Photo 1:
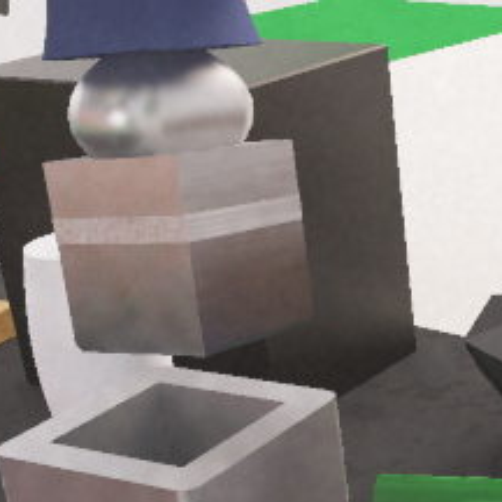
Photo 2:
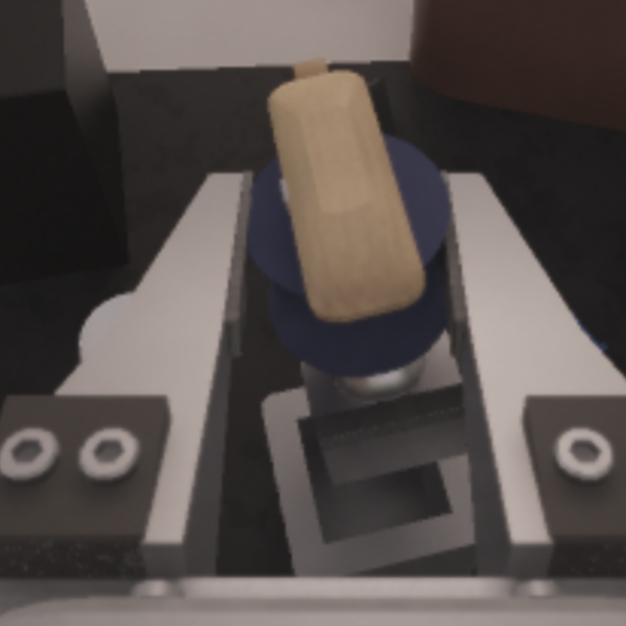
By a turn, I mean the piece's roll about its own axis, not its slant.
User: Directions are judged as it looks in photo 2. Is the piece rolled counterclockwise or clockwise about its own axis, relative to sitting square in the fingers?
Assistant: Counterclockwise
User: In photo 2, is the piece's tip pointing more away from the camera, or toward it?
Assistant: Away
